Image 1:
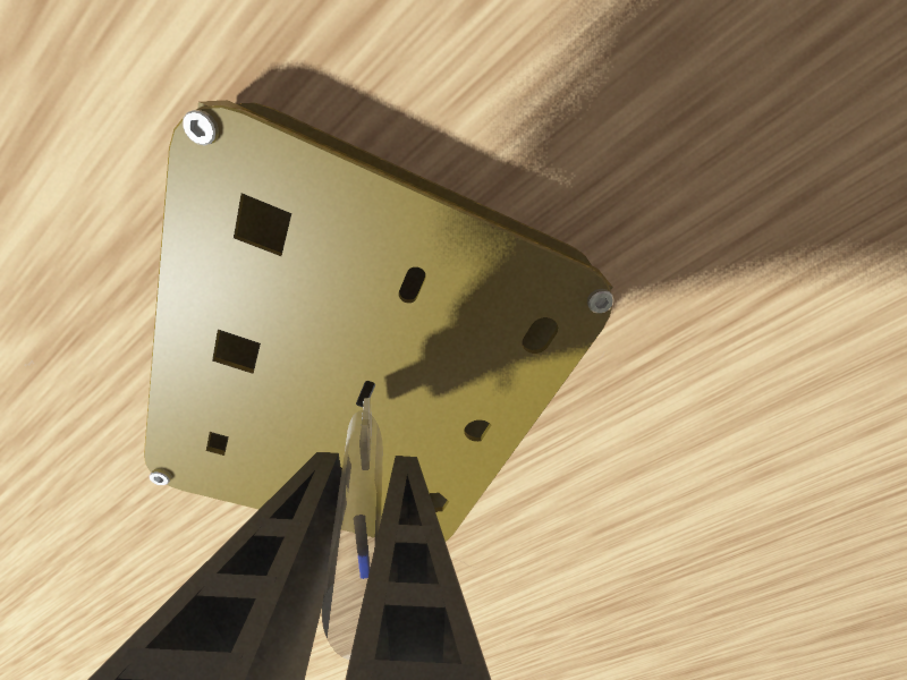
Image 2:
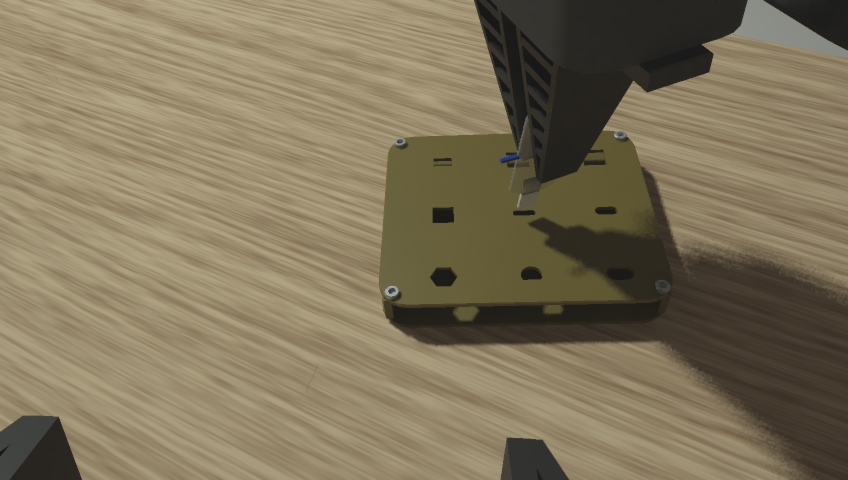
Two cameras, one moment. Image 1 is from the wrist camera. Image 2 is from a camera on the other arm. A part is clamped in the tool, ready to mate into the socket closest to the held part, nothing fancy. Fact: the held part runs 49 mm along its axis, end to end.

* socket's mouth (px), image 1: (365, 394)
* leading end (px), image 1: (368, 410)
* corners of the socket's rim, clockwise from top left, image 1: (366, 380), (375, 383), (365, 407), (356, 404)
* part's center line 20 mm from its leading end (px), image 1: (363, 470)
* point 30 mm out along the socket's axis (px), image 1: (339, 491)
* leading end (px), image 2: (526, 205)
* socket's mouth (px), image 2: (524, 212)
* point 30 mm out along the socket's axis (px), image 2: (528, 158)
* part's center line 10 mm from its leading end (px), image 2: (530, 189)
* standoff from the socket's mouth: 5.8 mm
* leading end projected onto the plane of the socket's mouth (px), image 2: (525, 215)
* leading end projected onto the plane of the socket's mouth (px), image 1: (371, 395)
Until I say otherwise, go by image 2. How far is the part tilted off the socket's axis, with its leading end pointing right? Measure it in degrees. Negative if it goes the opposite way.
-7
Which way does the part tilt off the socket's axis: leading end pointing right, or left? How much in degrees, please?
7° left
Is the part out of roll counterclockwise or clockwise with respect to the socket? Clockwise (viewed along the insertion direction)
counterclockwise
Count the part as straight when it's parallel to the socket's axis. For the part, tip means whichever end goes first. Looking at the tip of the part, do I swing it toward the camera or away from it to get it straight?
Toward
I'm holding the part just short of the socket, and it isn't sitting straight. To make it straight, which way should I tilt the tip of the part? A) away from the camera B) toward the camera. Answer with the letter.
B
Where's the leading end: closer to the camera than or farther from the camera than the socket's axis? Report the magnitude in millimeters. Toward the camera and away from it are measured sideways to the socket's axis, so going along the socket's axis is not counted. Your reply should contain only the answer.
1.6 mm closer
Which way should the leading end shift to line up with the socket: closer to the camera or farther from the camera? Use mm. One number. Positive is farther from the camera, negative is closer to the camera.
1.6
